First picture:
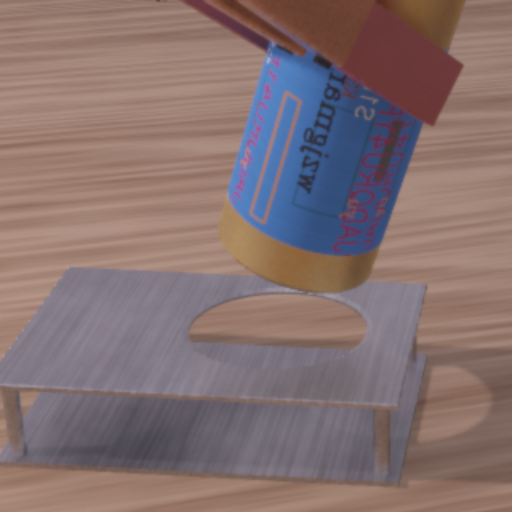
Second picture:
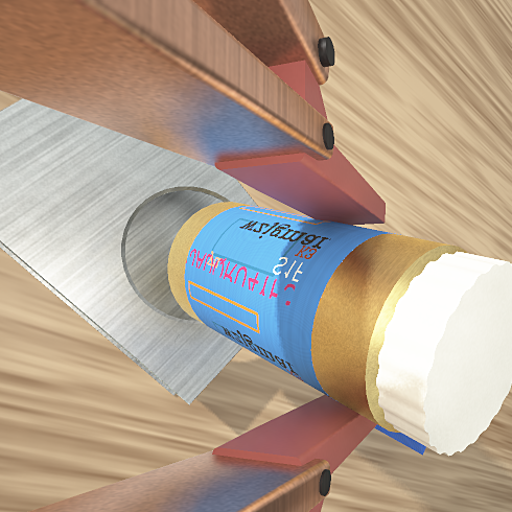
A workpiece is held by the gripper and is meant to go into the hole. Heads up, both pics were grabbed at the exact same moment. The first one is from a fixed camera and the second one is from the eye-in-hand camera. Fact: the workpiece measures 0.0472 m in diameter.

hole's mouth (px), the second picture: (197, 255)
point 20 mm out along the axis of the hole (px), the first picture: (275, 266)
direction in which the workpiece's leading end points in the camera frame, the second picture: [-0.71, -0.27, 0.65]
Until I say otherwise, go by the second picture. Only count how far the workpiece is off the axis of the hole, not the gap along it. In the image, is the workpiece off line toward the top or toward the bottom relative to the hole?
Toward the bottom
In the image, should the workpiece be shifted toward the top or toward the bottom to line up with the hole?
Toward the top
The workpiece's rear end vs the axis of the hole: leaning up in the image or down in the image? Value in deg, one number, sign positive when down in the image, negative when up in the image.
18
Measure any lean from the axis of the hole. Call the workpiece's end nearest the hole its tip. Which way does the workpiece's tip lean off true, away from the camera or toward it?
Toward
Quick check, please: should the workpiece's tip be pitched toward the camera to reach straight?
No
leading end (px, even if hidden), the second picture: (226, 264)
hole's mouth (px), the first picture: (278, 326)
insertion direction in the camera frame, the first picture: [-0.02, 0.86, 0.51]
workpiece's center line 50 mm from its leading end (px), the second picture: (312, 296)
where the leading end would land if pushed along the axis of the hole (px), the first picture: (297, 329)
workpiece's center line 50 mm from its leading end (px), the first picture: (341, 103)
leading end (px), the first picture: (293, 253)
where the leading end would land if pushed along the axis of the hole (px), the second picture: (205, 269)
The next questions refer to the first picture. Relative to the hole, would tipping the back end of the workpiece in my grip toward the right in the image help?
No
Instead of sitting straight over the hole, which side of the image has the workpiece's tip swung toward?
Left
